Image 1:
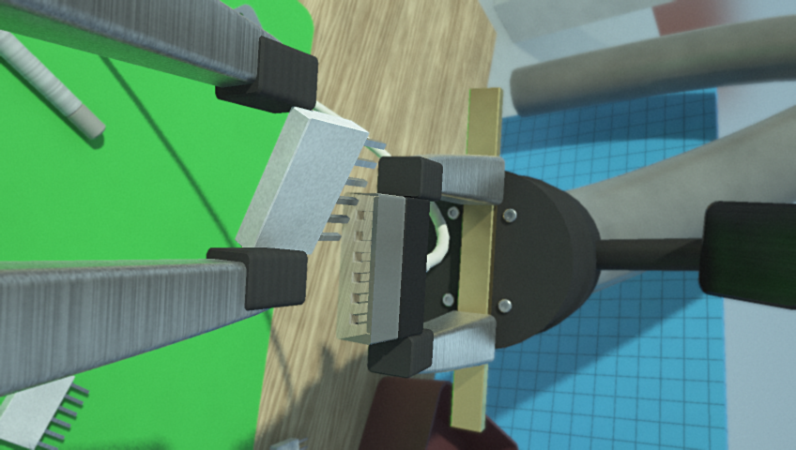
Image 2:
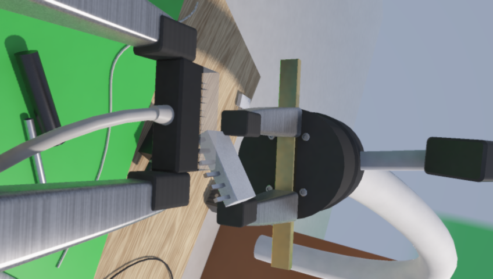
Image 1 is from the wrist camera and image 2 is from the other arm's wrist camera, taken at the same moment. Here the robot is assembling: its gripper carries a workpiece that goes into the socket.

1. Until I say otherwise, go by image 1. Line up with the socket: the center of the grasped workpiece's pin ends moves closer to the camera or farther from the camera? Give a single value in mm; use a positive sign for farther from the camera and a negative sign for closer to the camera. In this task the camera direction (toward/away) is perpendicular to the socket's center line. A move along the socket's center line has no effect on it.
0.2

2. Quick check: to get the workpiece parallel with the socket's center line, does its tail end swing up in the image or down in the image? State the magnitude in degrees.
0°

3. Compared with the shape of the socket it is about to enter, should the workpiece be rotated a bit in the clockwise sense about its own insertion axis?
No

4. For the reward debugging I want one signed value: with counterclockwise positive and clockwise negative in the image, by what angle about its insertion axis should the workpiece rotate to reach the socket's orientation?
29°

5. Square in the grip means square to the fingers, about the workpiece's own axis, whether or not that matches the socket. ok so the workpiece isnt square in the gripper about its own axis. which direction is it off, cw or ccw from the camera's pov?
cw

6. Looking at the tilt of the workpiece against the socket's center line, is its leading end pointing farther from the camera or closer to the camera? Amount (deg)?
0°

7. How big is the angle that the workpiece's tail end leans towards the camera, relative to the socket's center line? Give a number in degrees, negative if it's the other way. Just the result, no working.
0

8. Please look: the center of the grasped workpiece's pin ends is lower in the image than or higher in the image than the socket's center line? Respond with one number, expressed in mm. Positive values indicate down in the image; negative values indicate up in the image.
-18.2

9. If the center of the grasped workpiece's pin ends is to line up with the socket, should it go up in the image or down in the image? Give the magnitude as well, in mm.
18.2 mm down
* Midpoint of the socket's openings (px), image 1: (356, 267)
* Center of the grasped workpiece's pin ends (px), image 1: (360, 192)
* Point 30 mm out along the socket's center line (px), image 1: (262, 271)
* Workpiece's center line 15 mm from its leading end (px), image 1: (317, 187)
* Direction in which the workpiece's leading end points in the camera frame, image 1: [0.57, 0.02, 0.82]
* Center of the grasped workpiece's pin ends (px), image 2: (202, 169)
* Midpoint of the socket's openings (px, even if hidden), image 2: (204, 120)
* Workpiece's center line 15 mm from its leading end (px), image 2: (221, 167)
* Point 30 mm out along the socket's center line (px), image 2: (238, 126)
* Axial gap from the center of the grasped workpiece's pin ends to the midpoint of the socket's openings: 0.2 mm
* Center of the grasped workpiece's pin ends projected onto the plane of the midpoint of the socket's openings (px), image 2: (202, 169)
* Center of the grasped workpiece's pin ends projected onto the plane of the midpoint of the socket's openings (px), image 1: (360, 192)
